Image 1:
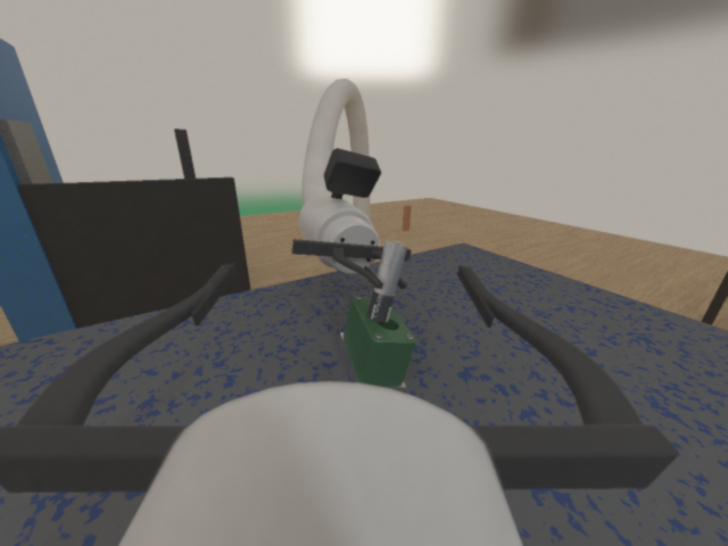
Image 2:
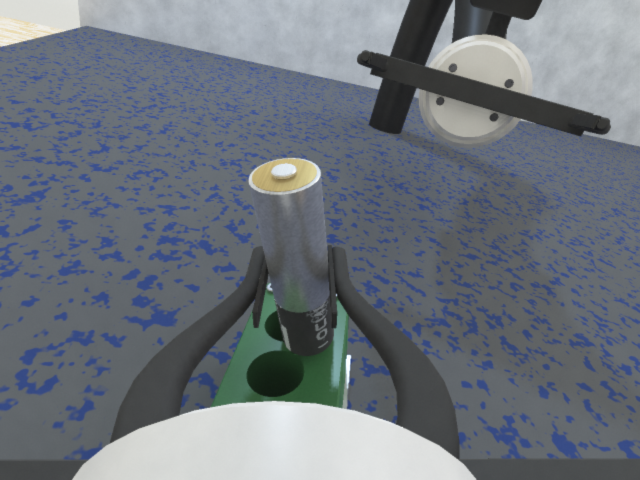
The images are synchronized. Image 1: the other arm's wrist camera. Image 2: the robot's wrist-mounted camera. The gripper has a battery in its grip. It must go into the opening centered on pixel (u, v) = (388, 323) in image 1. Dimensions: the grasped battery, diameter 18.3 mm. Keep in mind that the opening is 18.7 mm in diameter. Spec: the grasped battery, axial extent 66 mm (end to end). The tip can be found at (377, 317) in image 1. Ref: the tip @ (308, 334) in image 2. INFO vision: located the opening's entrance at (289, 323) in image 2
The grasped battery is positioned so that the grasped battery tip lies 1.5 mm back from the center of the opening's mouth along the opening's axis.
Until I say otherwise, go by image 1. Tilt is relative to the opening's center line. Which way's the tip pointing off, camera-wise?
Toward the camera.
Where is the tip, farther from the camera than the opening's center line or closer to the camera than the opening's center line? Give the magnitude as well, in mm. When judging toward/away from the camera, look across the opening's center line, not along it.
1.6 mm farther
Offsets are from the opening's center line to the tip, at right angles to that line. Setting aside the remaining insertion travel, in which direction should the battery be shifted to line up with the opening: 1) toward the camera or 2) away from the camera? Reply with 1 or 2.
1
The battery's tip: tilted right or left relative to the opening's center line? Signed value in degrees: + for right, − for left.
1
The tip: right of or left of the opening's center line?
Left
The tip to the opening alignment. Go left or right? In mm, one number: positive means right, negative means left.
10.1
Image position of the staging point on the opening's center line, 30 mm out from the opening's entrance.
(397, 291)
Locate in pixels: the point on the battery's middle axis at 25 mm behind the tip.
(384, 289)
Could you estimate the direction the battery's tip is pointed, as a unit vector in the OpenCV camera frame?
[-0.23, 0.96, 0.14]
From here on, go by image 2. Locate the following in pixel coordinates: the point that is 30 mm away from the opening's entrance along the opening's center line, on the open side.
(286, 256)
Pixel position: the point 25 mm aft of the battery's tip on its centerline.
(301, 285)
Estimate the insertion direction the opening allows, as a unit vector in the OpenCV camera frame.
[0.00, 0.86, 0.51]
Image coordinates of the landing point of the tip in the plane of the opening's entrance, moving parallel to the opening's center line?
(308, 337)
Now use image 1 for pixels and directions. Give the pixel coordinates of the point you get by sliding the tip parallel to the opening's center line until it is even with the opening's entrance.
(376, 319)
